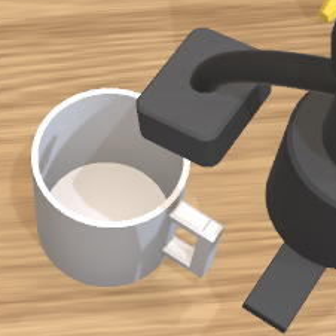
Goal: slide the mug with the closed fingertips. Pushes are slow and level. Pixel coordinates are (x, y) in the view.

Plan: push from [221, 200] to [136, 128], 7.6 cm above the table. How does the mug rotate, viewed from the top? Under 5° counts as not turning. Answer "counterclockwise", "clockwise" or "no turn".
counterclockwise
